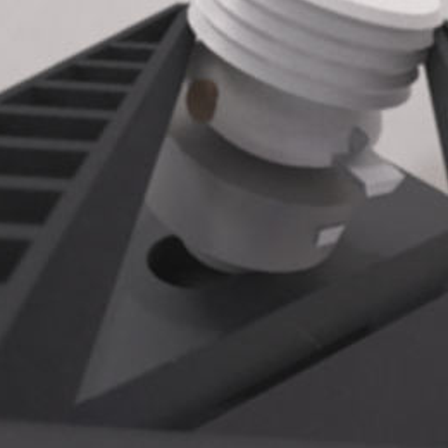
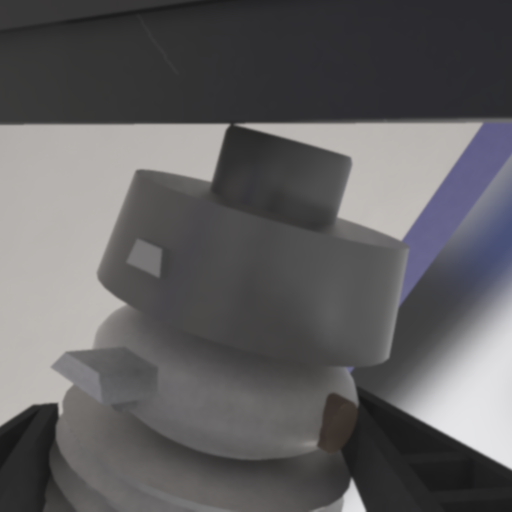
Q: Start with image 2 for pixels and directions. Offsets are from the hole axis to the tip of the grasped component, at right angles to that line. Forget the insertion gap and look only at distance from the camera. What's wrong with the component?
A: Too far from the camera.

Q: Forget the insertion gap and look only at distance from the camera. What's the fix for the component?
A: Move it toward the camera.

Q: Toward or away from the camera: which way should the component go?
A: Toward the camera

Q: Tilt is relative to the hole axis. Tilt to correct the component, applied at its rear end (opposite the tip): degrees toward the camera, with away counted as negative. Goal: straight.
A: -3.6°

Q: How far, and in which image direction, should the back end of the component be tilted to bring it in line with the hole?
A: 15.8° to the right

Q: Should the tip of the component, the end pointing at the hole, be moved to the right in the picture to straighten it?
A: No

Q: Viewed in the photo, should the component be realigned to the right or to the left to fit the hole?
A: Right

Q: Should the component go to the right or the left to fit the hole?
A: It should go to the right.
